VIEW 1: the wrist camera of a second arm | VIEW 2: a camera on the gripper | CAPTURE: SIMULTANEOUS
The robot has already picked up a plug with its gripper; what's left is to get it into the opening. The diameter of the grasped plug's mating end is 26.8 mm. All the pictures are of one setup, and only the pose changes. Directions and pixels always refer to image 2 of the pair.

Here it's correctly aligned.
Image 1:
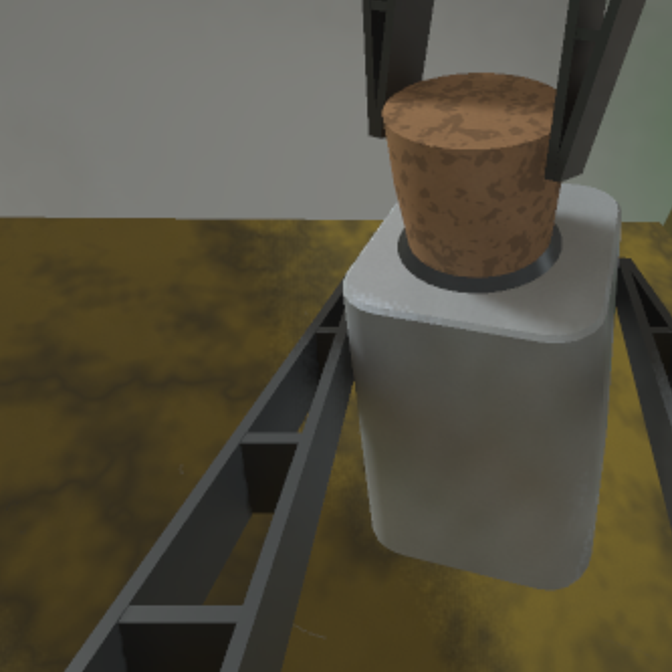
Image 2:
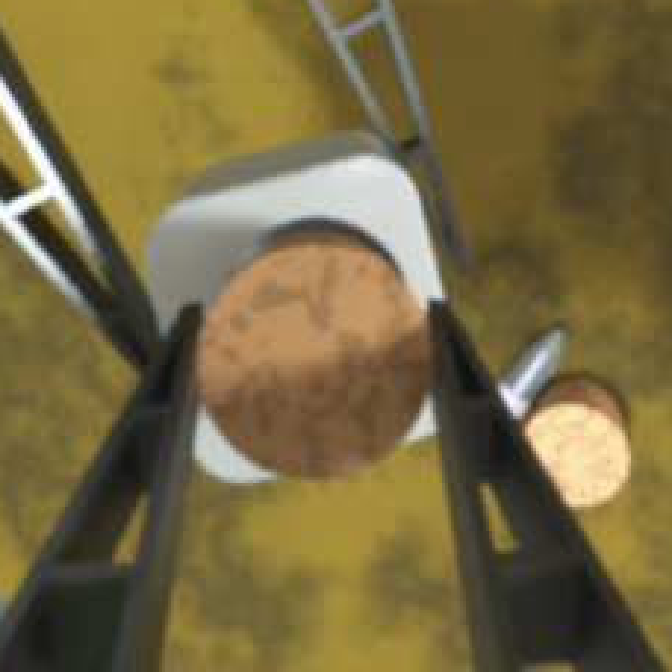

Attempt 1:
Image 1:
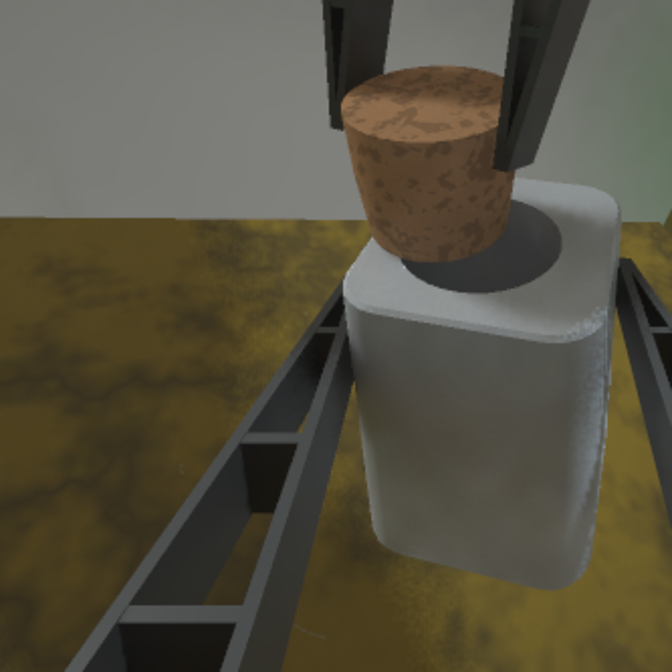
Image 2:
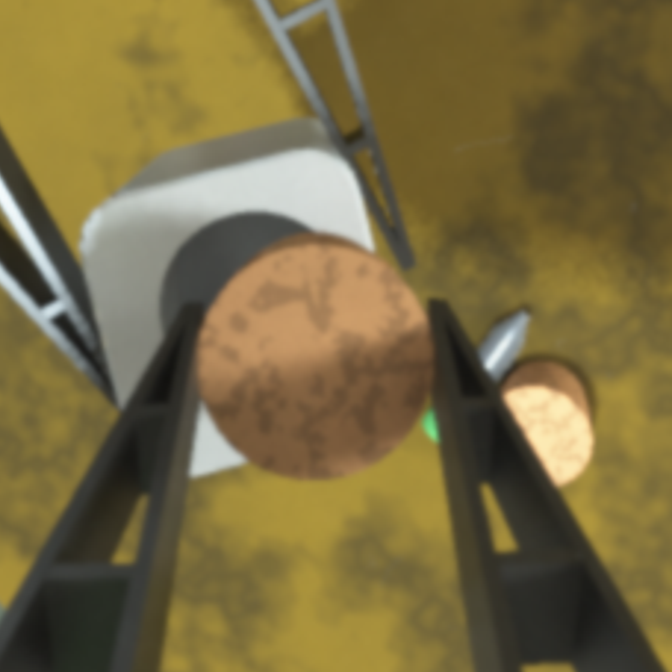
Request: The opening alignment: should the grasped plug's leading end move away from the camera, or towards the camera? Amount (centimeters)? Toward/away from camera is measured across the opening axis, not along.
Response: 0.04 cm towards
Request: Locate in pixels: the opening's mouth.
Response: (255, 305)
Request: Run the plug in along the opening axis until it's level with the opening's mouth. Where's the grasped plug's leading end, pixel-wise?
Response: (315, 312)

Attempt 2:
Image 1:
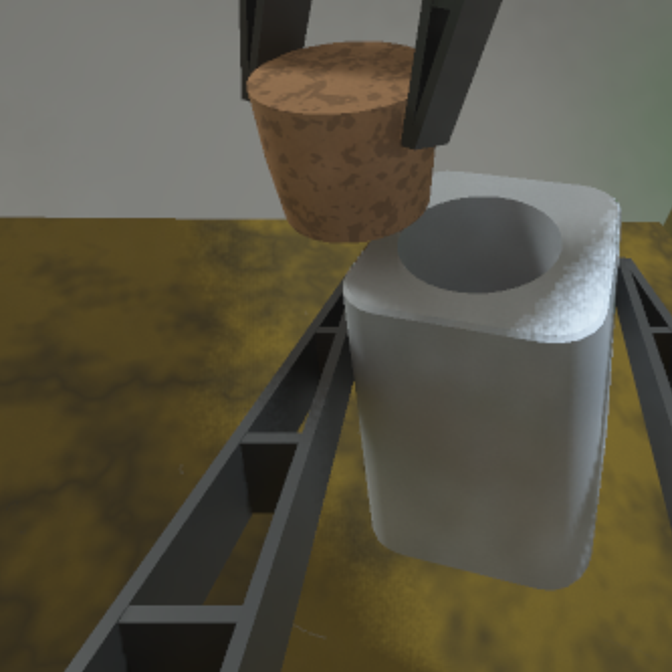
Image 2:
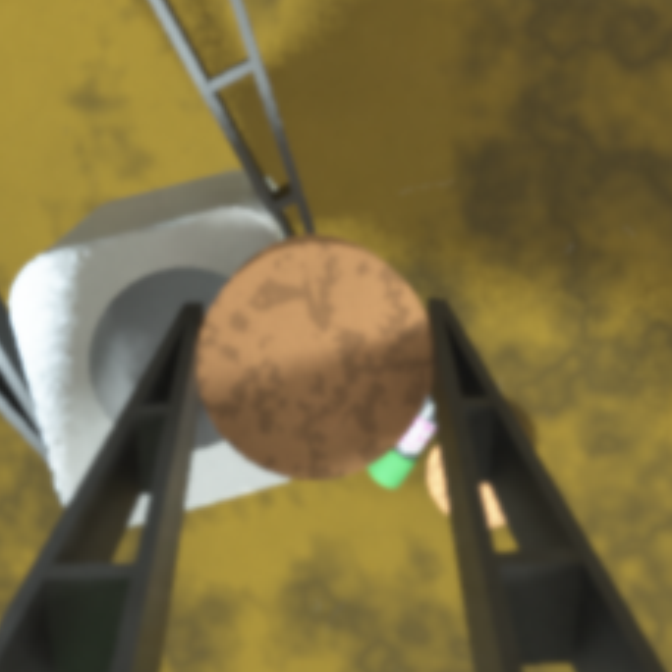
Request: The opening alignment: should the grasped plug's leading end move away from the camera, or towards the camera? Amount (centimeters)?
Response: 0.91 cm away
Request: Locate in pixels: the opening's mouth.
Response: (183, 359)
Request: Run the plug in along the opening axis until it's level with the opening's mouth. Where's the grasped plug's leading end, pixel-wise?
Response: (310, 305)
